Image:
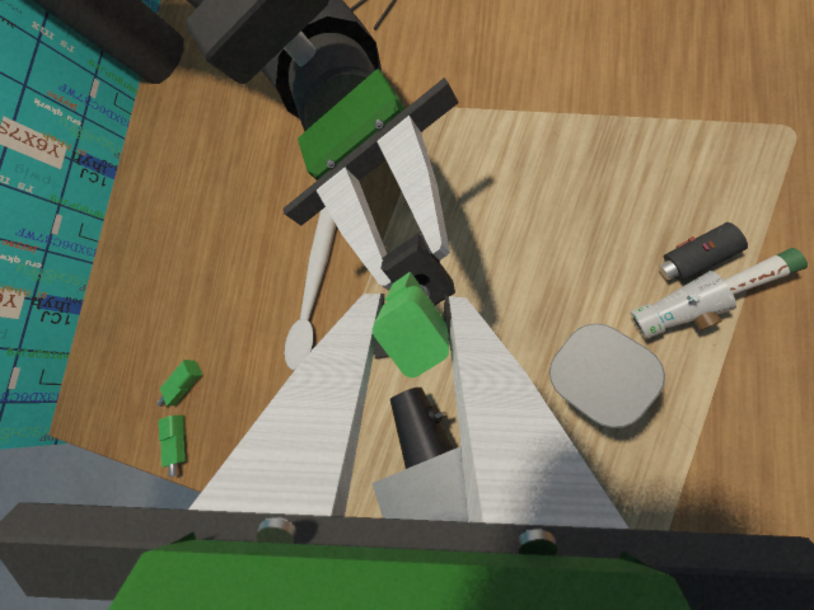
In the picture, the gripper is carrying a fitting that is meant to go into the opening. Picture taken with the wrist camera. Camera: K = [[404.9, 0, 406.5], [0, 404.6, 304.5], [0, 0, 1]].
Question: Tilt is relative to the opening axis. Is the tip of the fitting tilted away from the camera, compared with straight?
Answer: Yes

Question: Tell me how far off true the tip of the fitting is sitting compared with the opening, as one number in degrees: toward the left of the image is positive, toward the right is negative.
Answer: -3°

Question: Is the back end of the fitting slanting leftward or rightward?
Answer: It slants leftward.

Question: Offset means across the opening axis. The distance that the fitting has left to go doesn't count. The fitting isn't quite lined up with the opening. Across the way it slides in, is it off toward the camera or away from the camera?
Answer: toward

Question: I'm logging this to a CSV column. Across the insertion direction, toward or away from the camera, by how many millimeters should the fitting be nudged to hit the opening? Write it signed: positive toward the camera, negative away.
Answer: -3.3
